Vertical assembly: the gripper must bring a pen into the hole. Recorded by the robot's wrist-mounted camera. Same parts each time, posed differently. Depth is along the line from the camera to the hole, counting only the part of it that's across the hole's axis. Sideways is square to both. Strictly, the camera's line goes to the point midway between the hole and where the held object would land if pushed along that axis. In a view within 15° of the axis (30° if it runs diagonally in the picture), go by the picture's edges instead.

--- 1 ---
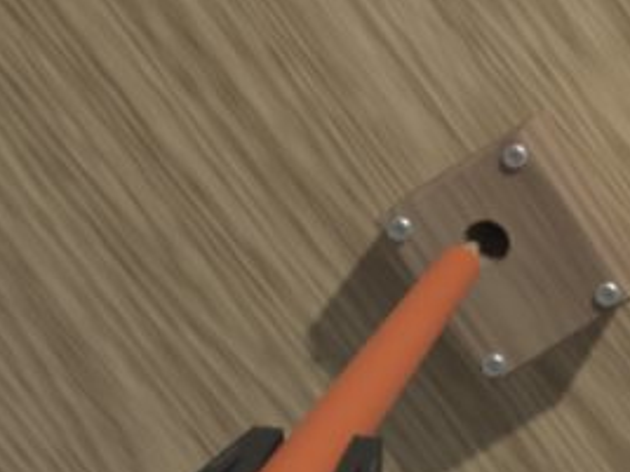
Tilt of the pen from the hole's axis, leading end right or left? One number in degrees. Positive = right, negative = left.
-2

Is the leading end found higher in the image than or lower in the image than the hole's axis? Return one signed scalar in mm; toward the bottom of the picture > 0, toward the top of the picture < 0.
-1.0
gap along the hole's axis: 2.0 mm

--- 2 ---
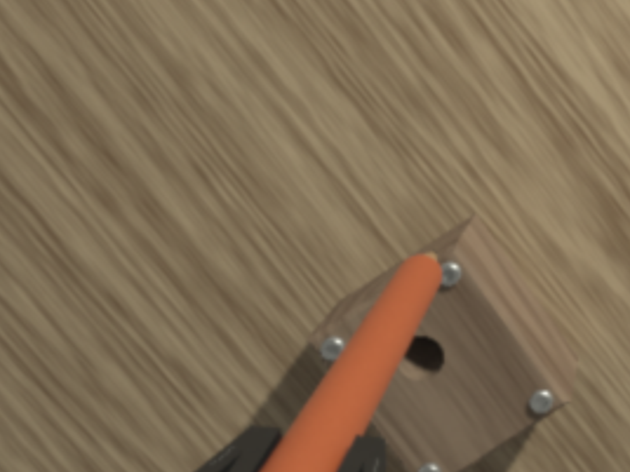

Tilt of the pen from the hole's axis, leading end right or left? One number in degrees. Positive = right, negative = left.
-2

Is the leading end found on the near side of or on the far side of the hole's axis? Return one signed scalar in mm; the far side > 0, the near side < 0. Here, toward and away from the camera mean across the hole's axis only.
-30.0
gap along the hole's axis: 7.0 mm

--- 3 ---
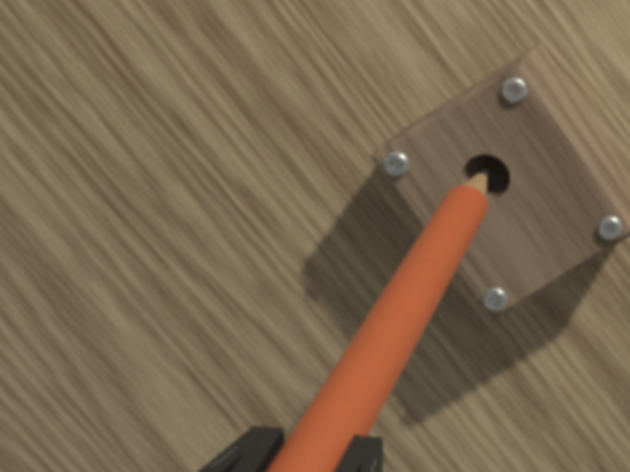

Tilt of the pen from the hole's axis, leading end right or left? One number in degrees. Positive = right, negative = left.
1

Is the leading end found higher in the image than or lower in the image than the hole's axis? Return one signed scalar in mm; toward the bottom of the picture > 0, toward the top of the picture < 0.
-2.1
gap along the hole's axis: 1.3 mm

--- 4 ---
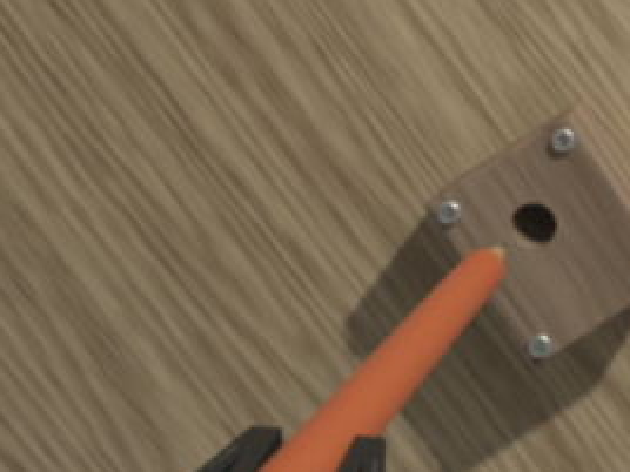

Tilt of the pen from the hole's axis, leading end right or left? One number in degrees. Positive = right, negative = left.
4

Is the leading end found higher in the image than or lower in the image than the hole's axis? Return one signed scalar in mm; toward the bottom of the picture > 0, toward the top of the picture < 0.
2.8
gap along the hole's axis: 8.4 mm

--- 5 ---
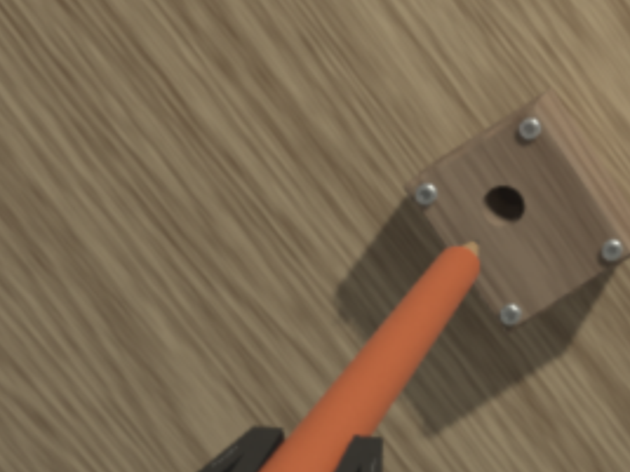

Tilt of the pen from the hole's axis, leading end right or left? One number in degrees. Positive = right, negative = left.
0

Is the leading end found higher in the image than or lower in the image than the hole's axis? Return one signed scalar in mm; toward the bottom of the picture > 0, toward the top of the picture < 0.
0.0
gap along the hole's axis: 31.9 mm

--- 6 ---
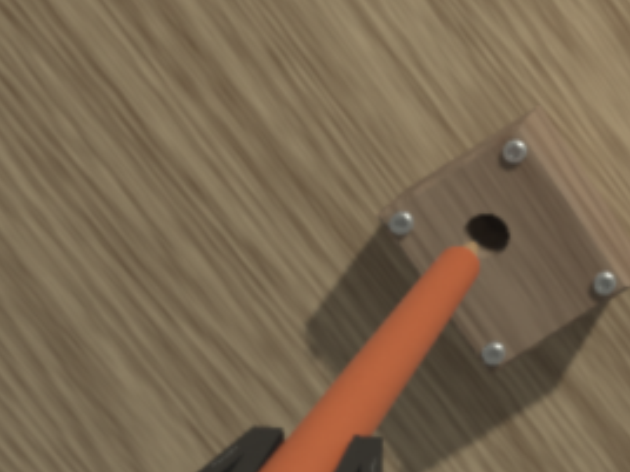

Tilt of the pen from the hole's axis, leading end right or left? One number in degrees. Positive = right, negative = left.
0

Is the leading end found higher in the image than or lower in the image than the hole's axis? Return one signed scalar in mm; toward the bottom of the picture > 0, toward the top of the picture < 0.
-1.6
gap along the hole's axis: 9.9 mm

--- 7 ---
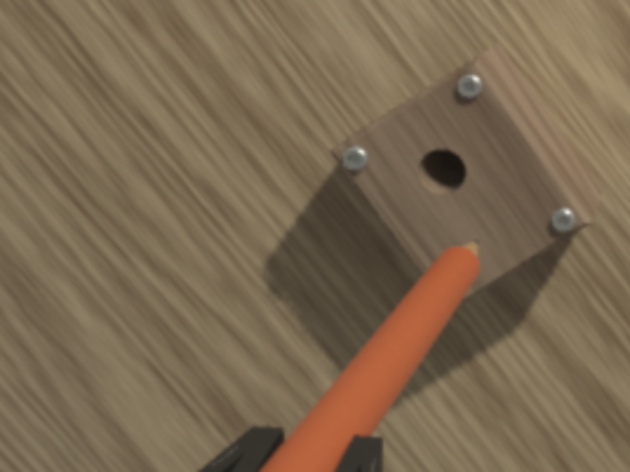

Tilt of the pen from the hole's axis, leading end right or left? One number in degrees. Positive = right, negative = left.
0

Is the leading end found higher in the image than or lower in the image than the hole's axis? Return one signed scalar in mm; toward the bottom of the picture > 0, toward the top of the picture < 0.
16.2
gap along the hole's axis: 9.5 mm
